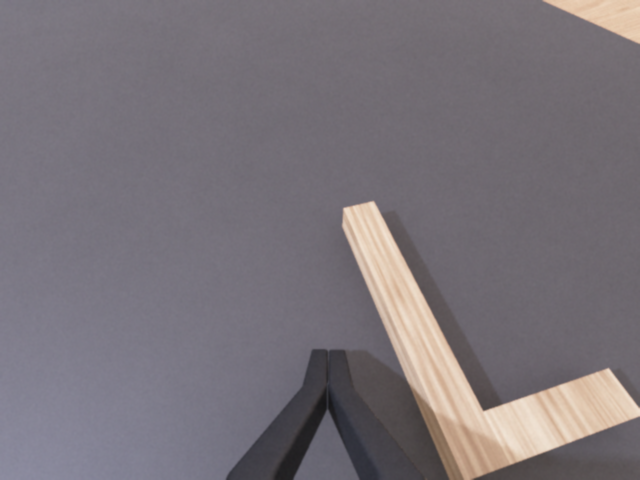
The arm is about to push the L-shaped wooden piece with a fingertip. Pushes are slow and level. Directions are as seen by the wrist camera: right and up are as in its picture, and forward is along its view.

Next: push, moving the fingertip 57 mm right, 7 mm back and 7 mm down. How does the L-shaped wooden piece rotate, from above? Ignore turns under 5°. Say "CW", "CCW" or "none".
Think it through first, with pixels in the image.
The push goes from (328, 361) to (473, 385).
In the image, it goes mostly right.
The center of mass is at (444, 343).
The push's line passes below the center of mass.
Pushing right, below the center of mass, turns it counterclockwise.
Answer: CCW
